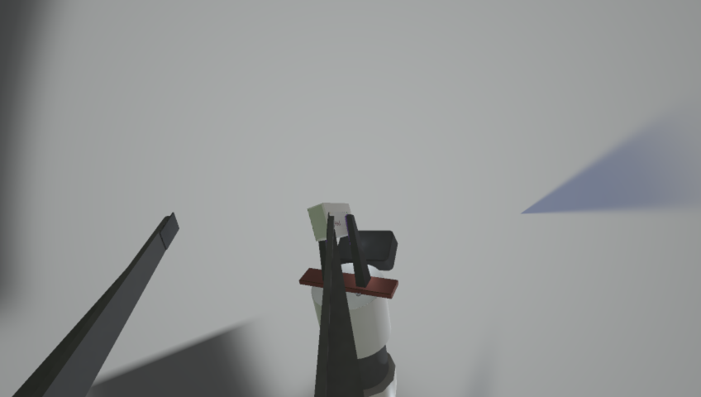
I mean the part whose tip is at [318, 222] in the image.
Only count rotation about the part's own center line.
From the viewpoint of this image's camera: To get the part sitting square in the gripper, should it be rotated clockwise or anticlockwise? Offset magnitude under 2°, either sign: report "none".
Clockwise
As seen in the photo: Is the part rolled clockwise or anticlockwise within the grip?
Anticlockwise
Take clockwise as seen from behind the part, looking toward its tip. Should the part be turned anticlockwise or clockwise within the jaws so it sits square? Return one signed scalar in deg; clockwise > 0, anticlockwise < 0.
-20.6
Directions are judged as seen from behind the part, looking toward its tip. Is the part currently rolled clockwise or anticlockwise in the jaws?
Clockwise
